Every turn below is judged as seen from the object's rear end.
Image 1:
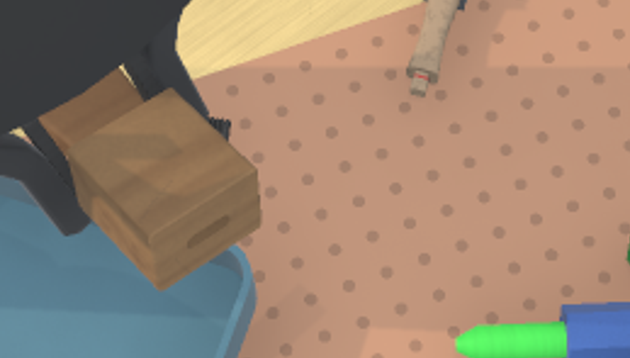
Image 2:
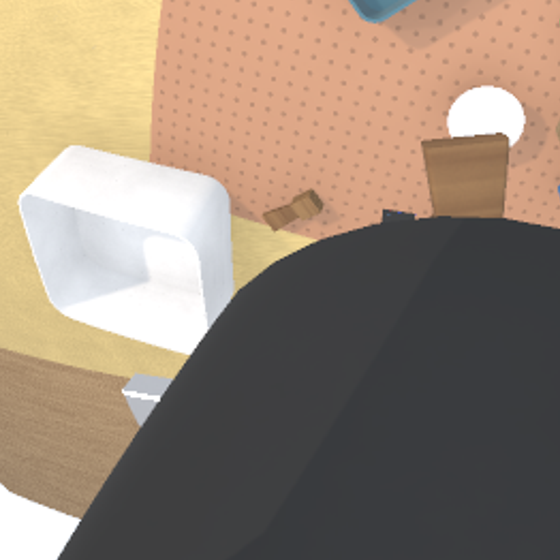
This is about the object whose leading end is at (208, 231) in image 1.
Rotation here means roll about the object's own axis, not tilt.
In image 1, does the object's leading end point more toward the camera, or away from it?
toward

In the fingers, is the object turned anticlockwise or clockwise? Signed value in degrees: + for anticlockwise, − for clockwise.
14

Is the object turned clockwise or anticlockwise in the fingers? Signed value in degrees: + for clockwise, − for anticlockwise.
-14
